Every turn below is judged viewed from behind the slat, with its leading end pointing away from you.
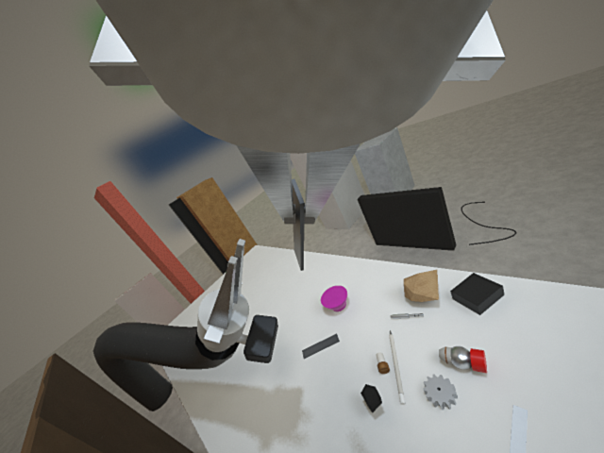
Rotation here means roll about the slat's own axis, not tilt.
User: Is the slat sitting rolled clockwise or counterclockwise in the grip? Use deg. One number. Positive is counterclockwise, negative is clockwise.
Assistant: 16
